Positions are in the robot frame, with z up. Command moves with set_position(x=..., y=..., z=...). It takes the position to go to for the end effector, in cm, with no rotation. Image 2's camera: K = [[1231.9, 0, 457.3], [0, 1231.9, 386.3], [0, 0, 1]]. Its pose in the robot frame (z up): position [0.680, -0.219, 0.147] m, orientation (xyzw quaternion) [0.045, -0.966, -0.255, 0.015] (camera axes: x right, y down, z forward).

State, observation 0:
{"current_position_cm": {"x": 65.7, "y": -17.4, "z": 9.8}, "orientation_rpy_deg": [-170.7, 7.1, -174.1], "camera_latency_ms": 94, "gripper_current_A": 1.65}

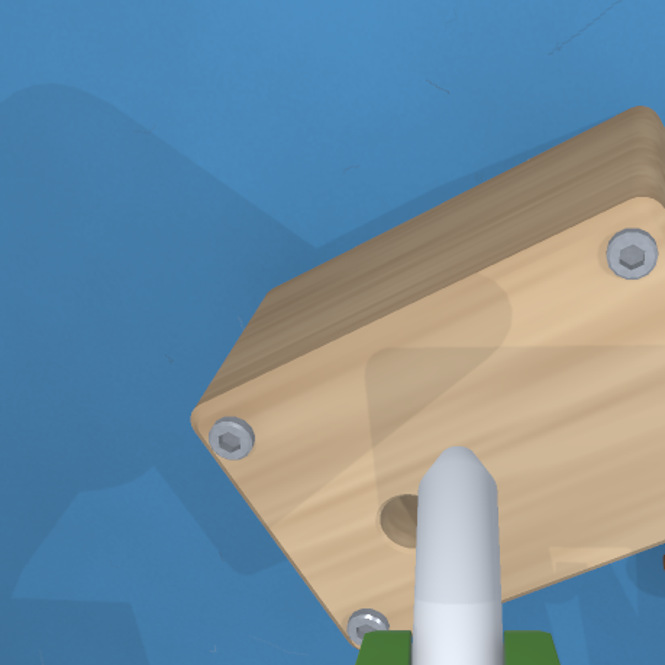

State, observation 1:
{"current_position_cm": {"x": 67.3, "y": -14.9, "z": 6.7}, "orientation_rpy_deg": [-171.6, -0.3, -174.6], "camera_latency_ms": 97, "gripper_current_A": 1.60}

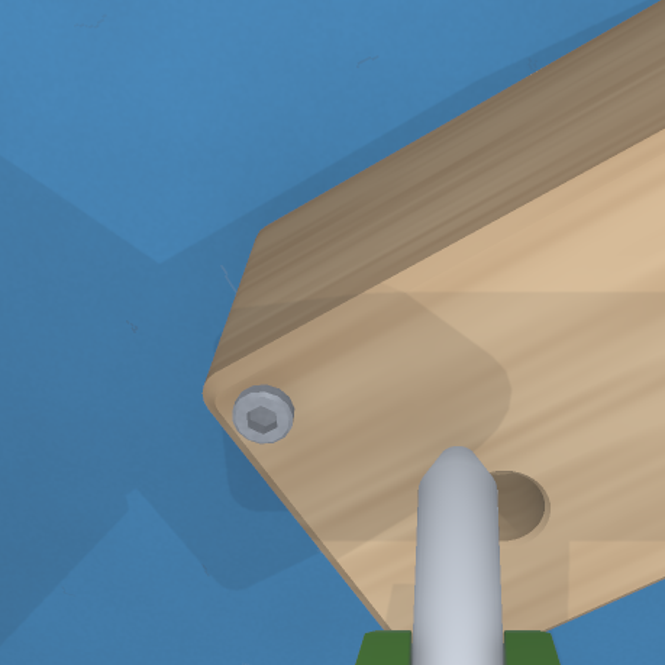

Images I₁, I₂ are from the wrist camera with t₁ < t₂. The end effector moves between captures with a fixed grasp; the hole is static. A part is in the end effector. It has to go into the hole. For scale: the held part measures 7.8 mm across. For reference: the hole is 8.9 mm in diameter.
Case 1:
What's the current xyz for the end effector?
{"x": 67.3, "y": -14.9, "z": 6.7}

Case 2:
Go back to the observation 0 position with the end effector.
set_position(x=65.7, y=-17.4, z=9.8)

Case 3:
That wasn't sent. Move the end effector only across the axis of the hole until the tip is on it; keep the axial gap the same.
set_position(x=66.8, y=-14.2, z=6.7)
